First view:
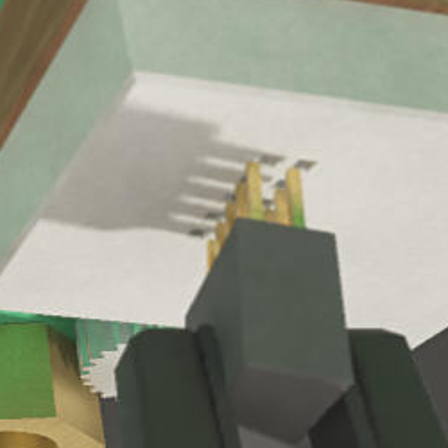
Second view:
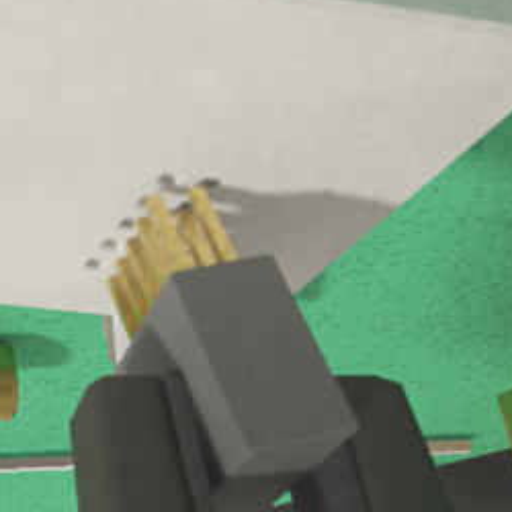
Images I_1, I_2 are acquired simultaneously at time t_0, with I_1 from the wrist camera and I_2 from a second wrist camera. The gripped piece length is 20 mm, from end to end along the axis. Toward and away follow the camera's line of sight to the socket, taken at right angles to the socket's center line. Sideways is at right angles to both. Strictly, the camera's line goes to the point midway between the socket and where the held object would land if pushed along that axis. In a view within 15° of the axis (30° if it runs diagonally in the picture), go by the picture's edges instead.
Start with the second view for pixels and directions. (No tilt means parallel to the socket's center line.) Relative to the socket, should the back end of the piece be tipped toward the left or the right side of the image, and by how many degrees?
Toward the left side, 10.1 degrees
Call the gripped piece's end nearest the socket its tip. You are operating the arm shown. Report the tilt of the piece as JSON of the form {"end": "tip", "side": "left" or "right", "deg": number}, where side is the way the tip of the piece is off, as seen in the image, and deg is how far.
{"end": "tip", "side": "left", "deg": 10.1}
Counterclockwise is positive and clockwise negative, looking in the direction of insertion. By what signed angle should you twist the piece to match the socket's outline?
-12.2°
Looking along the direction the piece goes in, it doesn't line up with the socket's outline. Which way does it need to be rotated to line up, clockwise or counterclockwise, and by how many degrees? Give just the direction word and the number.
clockwise 12.2
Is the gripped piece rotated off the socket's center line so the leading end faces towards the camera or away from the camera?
towards
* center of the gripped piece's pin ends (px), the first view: (250, 208)
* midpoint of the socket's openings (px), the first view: (247, 201)
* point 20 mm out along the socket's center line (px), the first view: (305, 413)
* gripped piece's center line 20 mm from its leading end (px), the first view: (262, 415)
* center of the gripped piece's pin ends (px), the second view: (151, 236)
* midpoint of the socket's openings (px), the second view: (149, 227)
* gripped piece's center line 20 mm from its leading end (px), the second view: (258, 479)
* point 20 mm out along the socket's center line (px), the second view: (205, 470)
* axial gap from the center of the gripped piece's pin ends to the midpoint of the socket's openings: 1 mm
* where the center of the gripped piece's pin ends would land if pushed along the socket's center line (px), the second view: (149, 228)
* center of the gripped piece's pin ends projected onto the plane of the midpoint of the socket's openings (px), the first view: (248, 201)
